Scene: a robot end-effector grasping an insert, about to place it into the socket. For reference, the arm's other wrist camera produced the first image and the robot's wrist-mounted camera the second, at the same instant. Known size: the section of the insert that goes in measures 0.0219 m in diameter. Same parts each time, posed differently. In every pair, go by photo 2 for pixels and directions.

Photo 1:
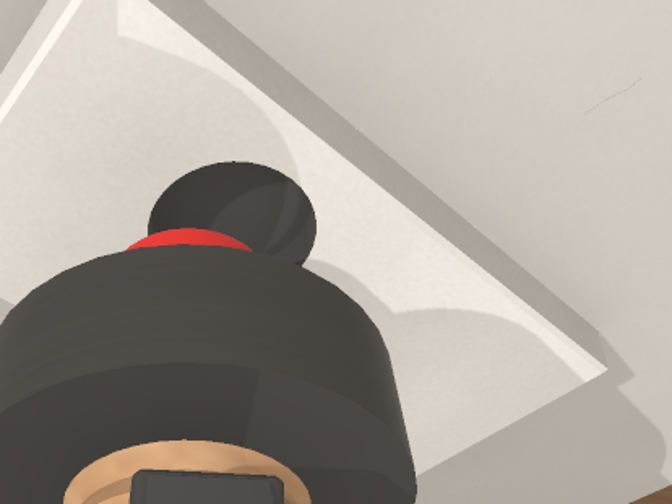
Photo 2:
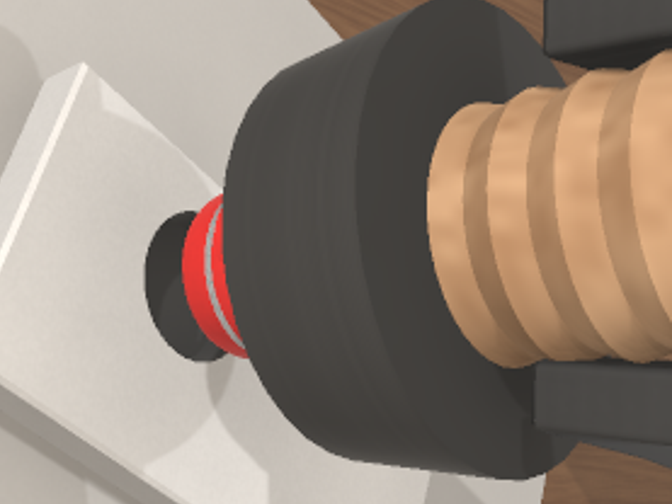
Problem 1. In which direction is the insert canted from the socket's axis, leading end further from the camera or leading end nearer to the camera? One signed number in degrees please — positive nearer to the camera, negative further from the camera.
0
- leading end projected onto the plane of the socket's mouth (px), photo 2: [171, 286]

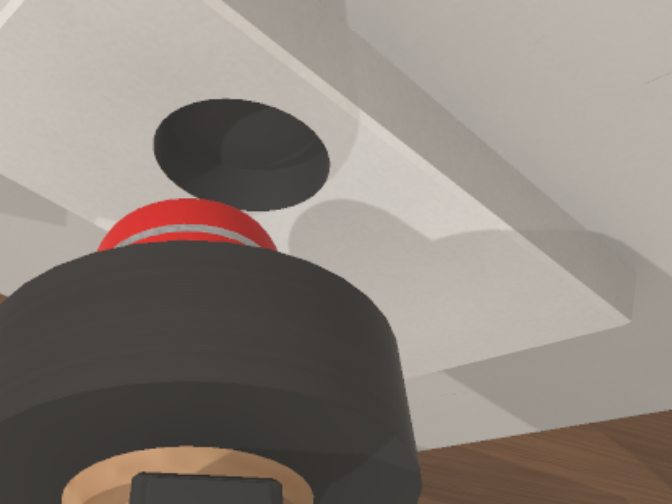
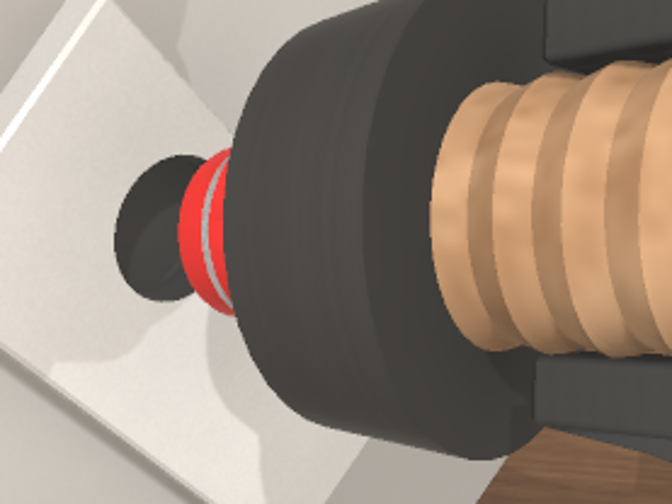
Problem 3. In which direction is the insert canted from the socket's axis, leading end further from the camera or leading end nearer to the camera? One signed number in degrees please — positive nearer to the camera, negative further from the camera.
7
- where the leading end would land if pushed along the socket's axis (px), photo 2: [155, 214]

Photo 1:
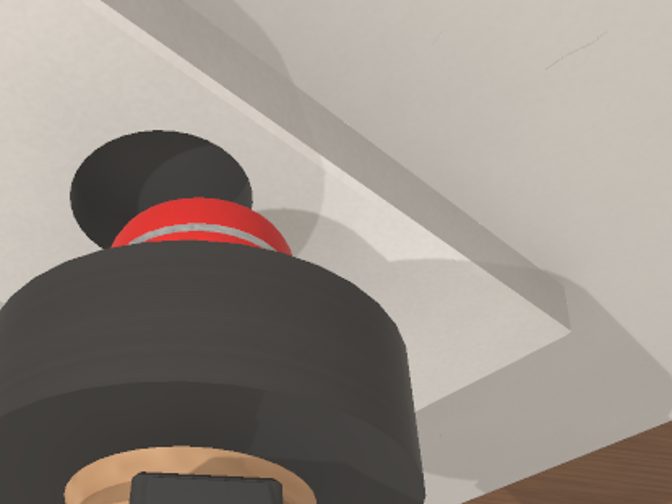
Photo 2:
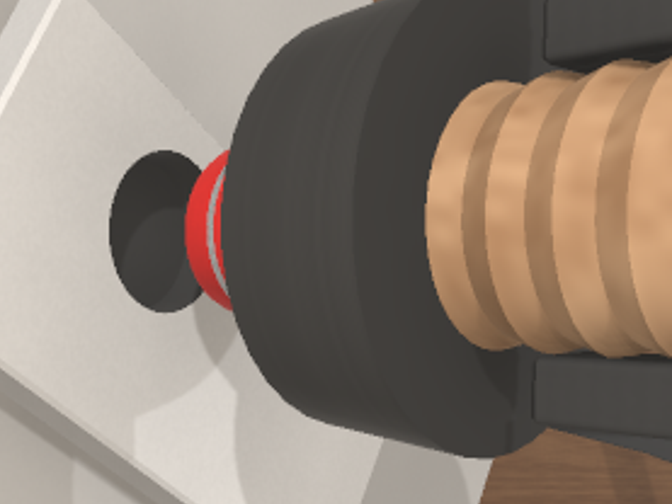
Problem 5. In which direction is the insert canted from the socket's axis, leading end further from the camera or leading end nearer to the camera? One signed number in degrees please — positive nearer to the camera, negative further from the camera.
-3
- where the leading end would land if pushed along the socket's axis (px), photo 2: [191, 233]

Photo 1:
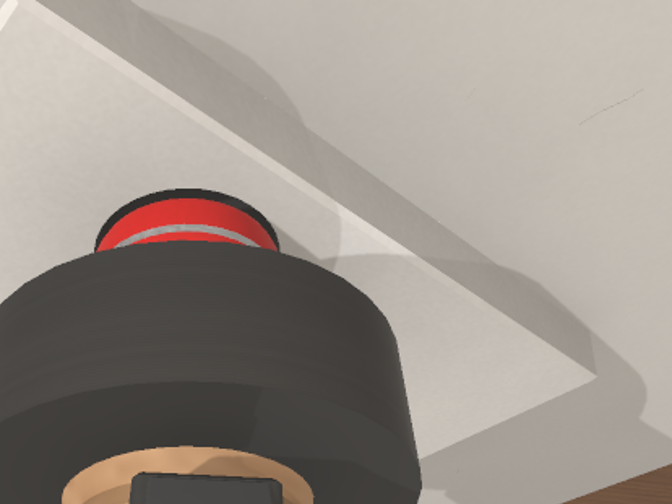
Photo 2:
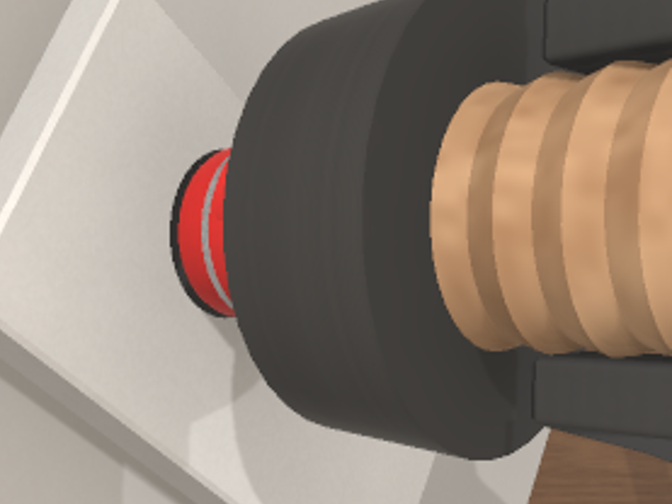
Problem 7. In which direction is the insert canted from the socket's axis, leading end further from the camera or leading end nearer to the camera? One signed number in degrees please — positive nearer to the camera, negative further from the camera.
0
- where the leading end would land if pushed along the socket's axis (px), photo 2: [227, 233]

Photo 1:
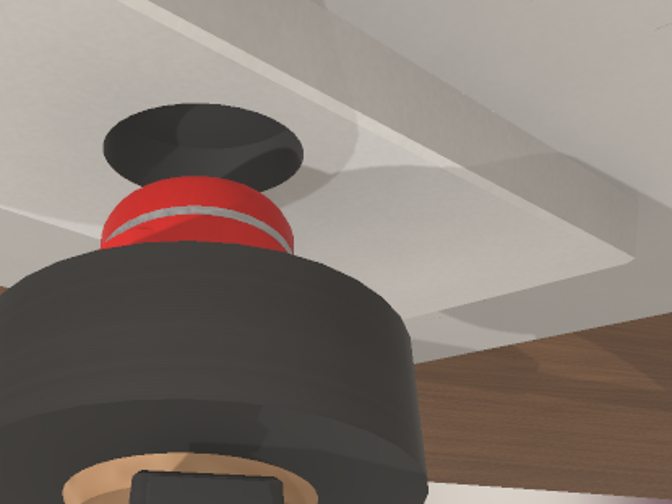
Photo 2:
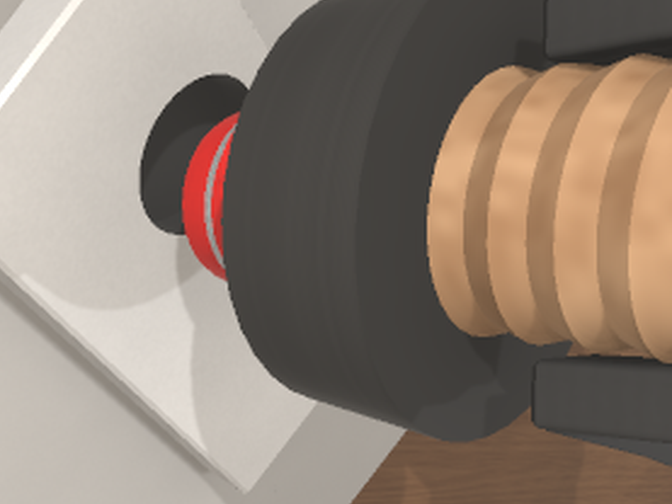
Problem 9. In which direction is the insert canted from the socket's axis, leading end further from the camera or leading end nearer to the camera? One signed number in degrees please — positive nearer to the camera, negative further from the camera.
-3
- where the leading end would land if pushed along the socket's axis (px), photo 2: [193, 182]

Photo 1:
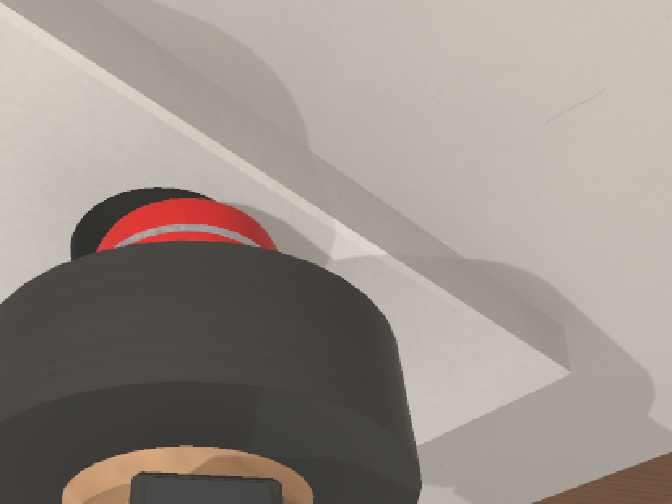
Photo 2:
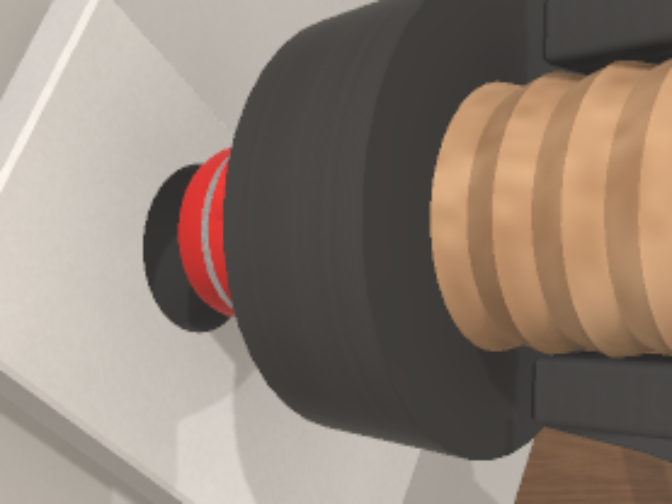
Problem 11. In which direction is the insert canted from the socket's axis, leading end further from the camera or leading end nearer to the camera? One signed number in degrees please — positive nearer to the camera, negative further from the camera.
0
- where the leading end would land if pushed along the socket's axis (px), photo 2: [217, 233]
